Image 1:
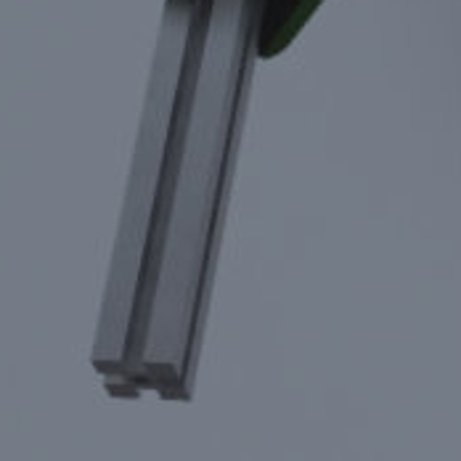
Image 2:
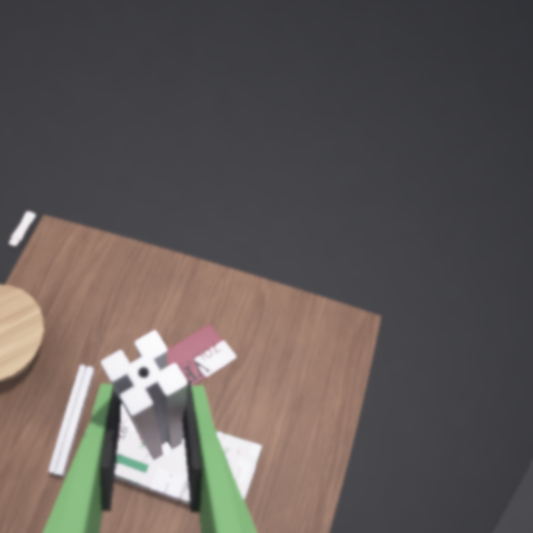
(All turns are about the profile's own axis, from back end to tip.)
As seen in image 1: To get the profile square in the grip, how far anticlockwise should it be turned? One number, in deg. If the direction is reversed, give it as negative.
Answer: 31
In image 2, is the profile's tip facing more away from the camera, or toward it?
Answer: Away
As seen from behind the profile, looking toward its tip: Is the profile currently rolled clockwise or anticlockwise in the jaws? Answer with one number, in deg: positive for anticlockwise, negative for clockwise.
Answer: 31
